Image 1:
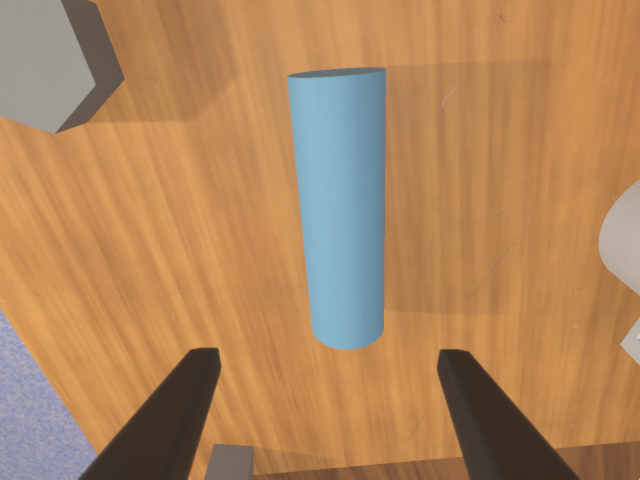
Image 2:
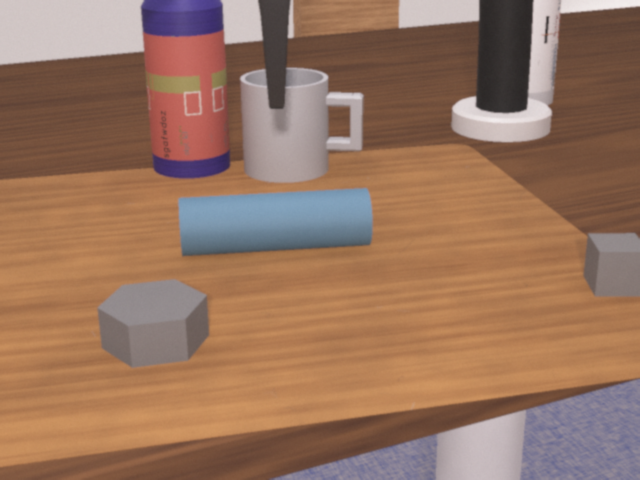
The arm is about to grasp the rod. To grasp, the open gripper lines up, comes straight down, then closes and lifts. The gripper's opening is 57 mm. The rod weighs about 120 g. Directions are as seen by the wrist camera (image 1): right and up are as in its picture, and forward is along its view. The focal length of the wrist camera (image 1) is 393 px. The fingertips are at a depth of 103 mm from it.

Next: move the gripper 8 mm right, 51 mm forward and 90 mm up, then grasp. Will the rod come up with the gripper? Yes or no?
Yes

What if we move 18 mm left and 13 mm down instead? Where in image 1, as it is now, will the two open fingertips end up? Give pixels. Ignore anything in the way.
(151, 405) and (369, 407)

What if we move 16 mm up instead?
(220, 295) and (438, 296)

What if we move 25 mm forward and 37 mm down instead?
(239, 447) and (415, 449)
